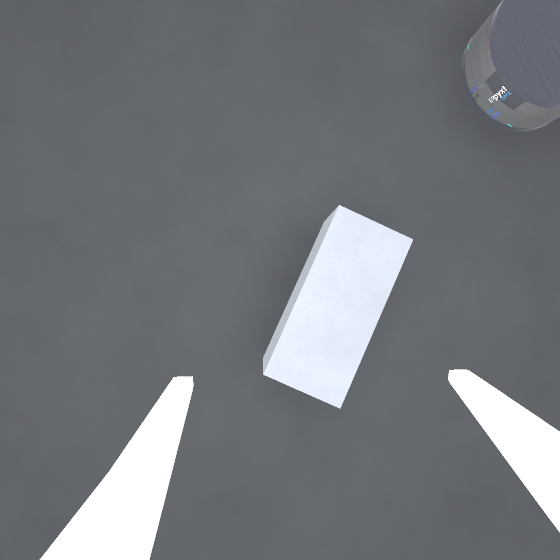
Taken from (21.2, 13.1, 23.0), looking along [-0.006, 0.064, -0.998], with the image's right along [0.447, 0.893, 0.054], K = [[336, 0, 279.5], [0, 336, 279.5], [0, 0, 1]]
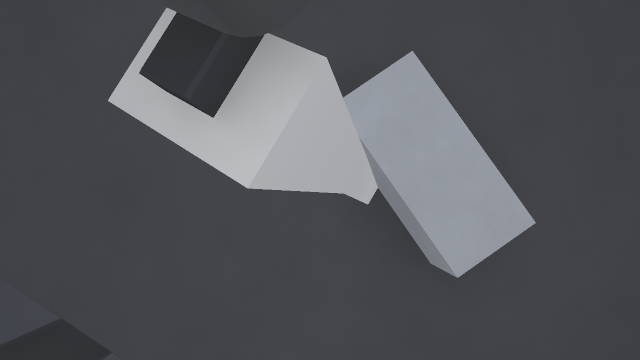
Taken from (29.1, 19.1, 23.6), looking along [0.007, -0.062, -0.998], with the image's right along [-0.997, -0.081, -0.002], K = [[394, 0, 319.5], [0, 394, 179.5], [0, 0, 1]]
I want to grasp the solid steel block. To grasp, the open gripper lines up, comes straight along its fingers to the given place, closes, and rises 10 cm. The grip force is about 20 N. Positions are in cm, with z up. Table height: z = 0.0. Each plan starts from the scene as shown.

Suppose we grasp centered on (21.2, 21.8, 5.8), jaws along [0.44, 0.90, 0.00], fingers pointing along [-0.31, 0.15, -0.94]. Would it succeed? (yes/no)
no

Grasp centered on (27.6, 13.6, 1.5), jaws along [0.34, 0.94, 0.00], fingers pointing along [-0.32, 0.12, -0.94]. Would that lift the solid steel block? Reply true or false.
false
